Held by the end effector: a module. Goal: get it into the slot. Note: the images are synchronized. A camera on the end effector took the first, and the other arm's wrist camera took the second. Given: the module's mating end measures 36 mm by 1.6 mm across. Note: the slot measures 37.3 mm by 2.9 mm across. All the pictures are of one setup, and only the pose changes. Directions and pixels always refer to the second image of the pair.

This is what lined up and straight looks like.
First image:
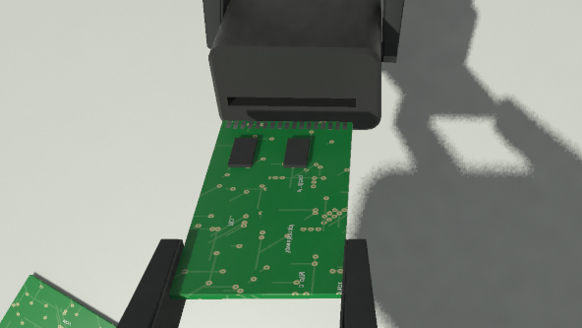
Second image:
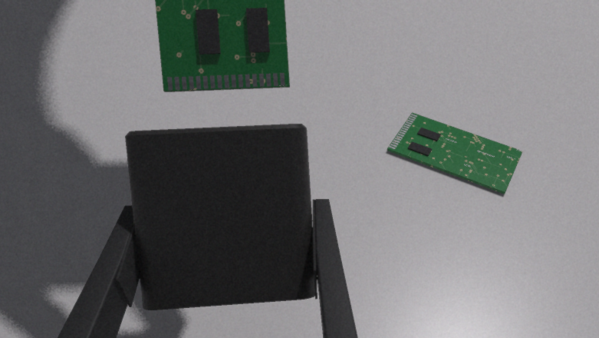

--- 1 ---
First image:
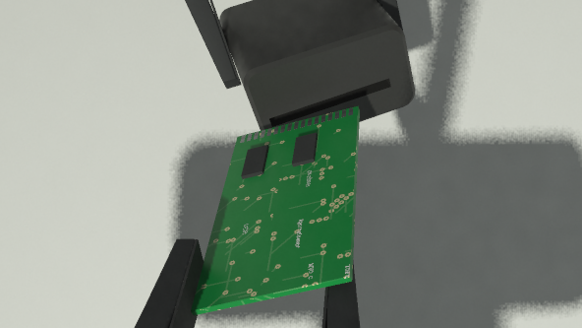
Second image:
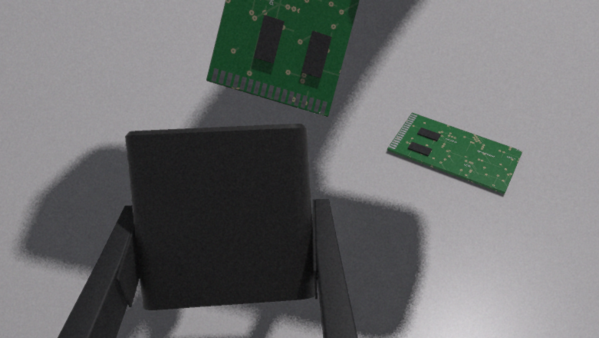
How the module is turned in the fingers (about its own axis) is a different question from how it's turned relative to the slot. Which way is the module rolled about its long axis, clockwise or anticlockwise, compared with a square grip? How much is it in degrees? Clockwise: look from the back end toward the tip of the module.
17° anticlockwise

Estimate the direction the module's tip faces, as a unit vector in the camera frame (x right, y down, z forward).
[-0.27, 0.96, 0.10]

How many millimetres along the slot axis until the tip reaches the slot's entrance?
8 mm
